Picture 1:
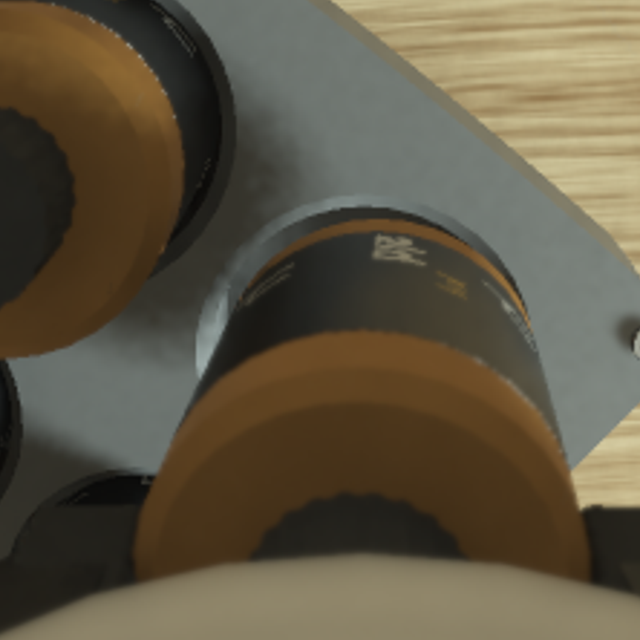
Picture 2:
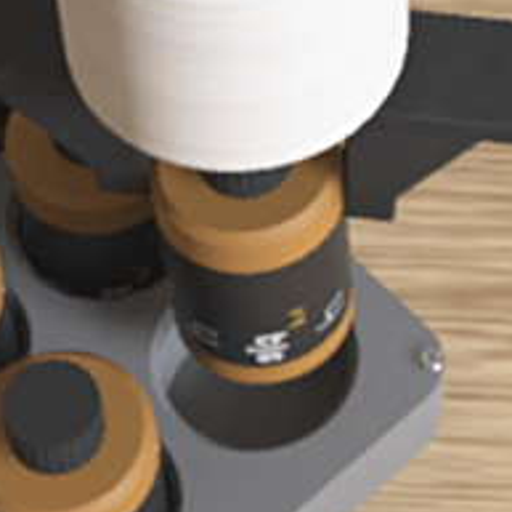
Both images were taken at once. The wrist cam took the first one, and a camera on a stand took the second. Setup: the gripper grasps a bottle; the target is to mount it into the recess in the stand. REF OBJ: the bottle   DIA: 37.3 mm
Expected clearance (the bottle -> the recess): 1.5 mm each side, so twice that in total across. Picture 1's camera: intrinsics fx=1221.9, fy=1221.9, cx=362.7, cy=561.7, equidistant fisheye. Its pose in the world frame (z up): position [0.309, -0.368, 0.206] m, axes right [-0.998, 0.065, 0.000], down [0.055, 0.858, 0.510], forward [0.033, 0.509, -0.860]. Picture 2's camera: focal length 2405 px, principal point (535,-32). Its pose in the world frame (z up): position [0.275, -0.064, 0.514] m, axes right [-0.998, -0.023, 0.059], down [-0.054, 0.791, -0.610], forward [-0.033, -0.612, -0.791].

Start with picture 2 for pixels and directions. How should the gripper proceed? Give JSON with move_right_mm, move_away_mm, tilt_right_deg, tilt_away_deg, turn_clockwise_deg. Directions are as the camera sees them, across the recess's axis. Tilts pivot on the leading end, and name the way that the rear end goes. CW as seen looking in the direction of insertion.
{"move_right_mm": -2.6, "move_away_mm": -3.6, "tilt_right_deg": 2, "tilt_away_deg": -2, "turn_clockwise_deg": 0}

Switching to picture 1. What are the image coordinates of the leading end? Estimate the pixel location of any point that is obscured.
(379,367)

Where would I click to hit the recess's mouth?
(364,359)

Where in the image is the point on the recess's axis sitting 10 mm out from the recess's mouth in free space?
(364,388)

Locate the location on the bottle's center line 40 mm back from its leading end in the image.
(366,517)

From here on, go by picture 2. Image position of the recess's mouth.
(254,356)

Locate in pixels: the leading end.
(264,309)

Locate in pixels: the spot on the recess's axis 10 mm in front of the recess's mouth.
(253,333)

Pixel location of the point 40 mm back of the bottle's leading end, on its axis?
(250,200)

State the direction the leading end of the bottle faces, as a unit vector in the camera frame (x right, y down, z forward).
[-0.02, 0.64, 0.77]

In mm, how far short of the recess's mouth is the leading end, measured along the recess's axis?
13.3 mm

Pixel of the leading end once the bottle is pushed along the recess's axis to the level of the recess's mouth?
(266,340)

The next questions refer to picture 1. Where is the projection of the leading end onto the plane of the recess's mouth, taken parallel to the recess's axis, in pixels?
(378,330)

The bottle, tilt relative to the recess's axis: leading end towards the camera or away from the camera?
Away

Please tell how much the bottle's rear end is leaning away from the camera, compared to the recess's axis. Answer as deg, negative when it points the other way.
-1.9
